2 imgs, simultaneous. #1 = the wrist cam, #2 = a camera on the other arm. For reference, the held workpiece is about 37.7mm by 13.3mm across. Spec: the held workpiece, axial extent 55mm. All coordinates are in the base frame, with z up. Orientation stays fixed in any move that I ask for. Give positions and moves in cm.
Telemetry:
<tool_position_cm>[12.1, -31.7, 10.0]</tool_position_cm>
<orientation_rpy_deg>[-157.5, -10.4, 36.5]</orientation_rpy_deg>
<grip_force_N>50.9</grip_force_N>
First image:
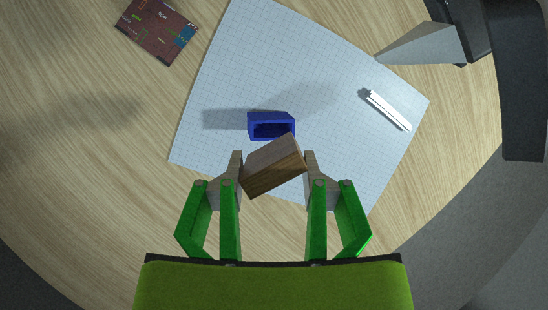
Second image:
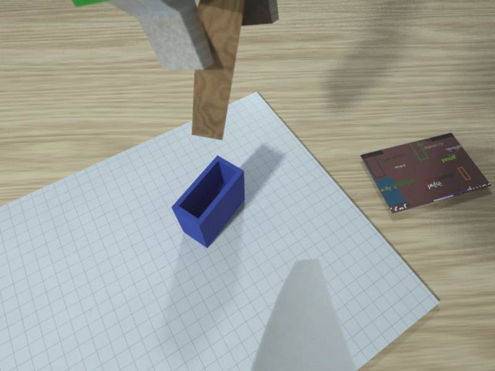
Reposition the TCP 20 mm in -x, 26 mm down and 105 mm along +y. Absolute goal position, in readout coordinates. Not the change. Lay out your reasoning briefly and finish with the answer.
Now at [12.1, -31.7, 10.0]
Move by [-2.0, 10.5, -2.6]
x: 12.1 - 2.0 = 10.1
y: -31.7 + 10.5 = -21.2
z: 10.0 - 2.6 = 7.4
So: [10.1, -21.2, 7.4]
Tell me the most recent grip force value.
50.9 N
